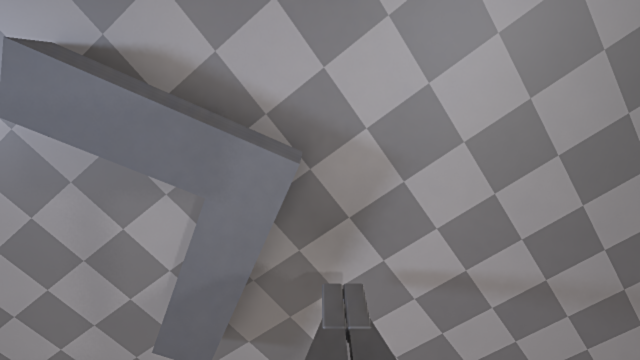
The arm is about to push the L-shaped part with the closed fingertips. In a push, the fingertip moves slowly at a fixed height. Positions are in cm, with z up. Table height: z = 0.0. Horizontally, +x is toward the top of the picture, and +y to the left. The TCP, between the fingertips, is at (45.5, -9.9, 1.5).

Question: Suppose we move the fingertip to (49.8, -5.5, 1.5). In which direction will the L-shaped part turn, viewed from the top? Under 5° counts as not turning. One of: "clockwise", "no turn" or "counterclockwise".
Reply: counterclockwise

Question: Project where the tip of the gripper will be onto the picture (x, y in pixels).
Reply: (239, 208)
